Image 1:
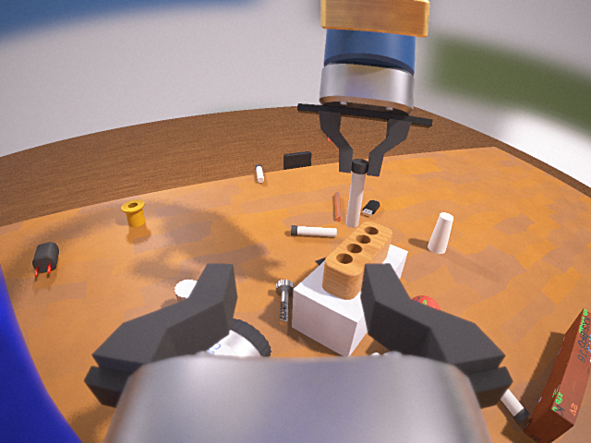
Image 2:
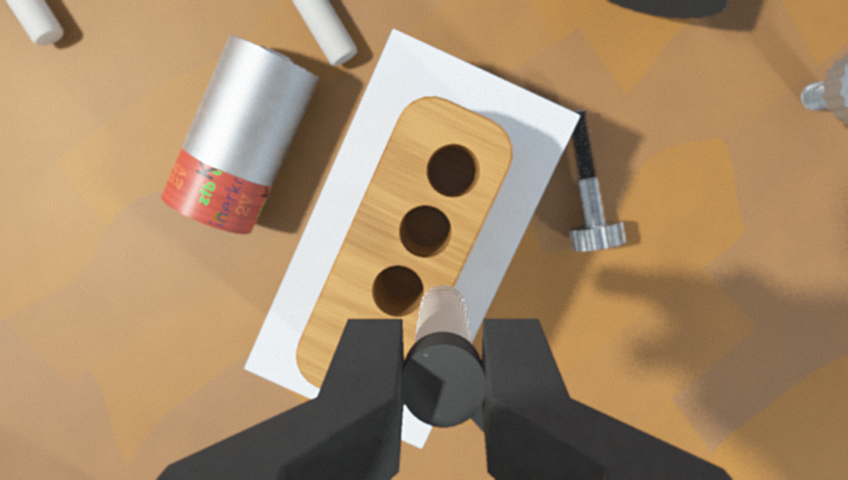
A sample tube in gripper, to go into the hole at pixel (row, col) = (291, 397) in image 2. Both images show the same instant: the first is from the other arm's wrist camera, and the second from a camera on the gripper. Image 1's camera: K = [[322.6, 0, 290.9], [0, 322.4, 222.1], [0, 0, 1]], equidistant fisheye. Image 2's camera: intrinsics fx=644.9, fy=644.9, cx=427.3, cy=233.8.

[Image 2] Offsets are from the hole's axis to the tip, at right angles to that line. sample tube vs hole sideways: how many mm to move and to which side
11.9 mm, left
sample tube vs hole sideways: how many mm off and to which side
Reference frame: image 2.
11.9 mm, right
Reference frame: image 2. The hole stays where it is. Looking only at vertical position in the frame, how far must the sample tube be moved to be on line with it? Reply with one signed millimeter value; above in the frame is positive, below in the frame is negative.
+1.5 mm
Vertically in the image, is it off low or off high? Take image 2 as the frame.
Low
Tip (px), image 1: (351, 224)
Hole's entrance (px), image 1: (363, 239)
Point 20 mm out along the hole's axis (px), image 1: (366, 219)
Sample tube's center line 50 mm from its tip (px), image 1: (359, 171)
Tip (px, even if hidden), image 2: (442, 306)
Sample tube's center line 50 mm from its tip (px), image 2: (442, 369)
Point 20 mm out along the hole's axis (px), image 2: (391, 307)
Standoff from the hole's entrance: 12.3 mm
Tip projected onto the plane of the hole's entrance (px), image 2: (442, 296)
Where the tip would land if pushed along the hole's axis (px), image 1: (350, 236)
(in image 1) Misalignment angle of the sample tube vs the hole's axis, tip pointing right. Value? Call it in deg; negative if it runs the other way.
0.2
